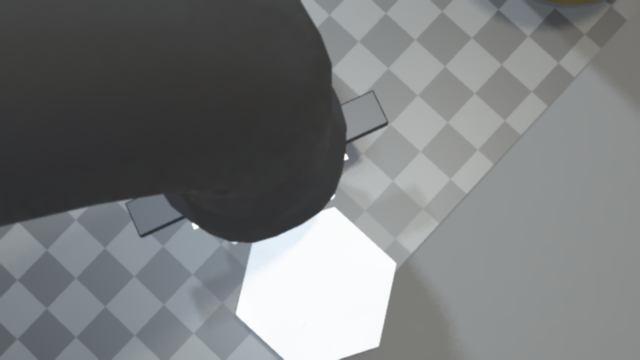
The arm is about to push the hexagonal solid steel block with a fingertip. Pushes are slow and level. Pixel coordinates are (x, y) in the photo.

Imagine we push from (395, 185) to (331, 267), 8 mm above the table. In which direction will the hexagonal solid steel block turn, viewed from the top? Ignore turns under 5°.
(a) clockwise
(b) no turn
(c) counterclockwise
b
